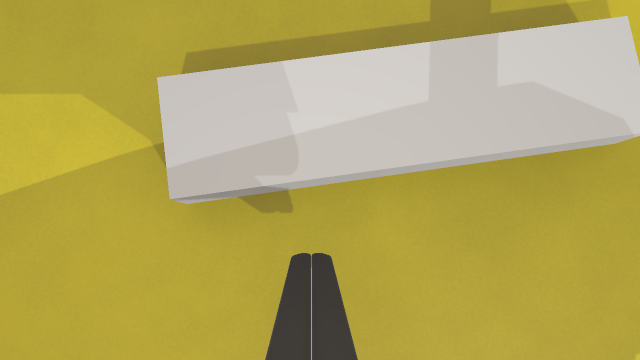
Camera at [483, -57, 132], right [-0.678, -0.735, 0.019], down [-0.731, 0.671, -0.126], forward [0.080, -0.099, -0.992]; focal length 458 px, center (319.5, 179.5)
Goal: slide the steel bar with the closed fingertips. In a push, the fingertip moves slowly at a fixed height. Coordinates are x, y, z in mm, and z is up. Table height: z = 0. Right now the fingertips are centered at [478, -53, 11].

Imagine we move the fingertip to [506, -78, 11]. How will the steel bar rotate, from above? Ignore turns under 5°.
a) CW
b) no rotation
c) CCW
a

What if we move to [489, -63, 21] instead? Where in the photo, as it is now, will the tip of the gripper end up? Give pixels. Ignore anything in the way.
[311, 203]
